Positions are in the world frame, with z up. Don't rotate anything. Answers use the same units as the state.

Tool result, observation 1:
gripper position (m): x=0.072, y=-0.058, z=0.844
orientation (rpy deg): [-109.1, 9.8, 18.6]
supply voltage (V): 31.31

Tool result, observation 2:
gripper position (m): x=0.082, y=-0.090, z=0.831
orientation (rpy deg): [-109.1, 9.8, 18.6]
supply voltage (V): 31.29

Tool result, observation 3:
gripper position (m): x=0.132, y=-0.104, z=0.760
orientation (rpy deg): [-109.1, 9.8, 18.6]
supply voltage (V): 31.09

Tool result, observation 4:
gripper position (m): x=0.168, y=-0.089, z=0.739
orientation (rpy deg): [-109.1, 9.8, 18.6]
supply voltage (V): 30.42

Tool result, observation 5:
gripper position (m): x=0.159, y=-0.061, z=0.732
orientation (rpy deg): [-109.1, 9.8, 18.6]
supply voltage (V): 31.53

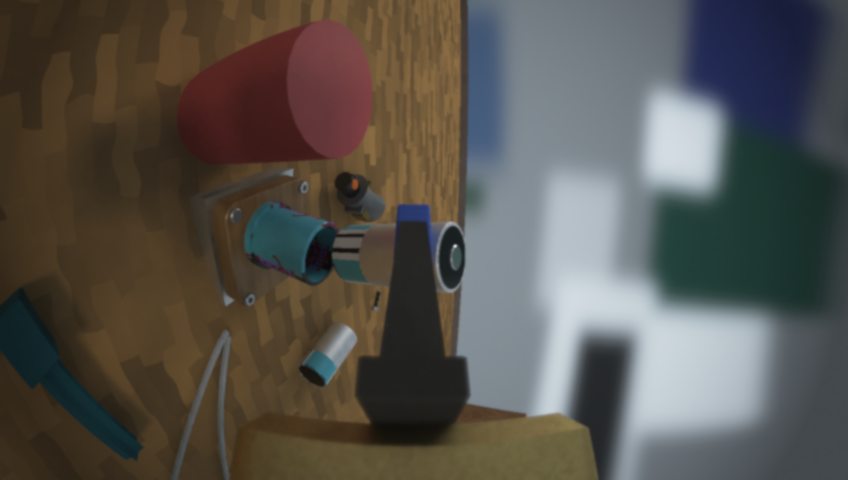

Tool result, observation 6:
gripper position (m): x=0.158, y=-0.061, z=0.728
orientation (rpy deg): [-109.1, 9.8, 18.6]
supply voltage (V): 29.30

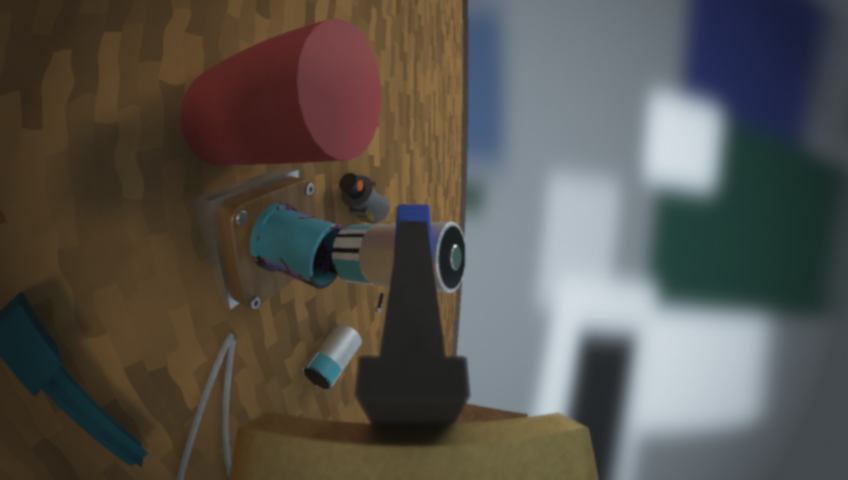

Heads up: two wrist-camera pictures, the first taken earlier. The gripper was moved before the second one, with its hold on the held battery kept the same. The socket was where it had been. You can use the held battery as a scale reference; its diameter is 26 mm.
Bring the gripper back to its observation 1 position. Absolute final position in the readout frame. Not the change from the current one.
x=0.072, y=-0.058, z=0.844
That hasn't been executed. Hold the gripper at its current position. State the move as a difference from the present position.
x=0.000, y=0.000, z=0.000
